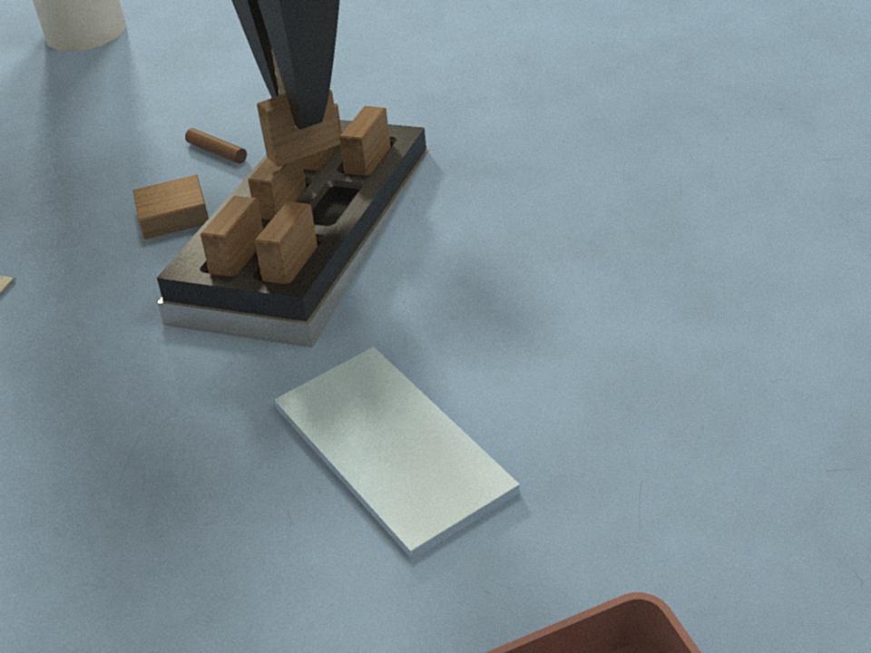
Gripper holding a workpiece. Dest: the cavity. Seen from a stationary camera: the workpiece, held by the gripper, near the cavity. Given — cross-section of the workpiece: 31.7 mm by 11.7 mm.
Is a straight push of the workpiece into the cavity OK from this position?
No. Turn the workpiece 40 deg anticlockwise, as seen from its back end. Move the workpiece 8 mm to the right and 11 mm toward the viewer. Then push it straight in.

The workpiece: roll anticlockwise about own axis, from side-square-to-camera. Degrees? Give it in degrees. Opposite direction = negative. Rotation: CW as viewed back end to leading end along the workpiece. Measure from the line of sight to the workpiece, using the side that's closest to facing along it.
22

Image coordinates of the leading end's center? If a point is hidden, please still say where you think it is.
(303, 151)

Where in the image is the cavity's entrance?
(330, 202)

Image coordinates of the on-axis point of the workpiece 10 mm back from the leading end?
(300, 131)

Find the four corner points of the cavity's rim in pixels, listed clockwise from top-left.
(330, 181), (359, 185), (330, 224), (300, 220)

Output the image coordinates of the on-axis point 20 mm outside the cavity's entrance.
(324, 163)

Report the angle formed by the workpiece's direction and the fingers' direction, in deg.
2

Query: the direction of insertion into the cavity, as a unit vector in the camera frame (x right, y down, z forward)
[0.08, 0.80, 0.59]

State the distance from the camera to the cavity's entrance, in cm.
56.8 cm

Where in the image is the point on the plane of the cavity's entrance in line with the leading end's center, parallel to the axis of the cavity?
(310, 192)

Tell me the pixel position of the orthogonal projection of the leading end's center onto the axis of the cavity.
(324, 160)

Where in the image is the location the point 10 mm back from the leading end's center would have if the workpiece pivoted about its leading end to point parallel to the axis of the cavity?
(300, 131)
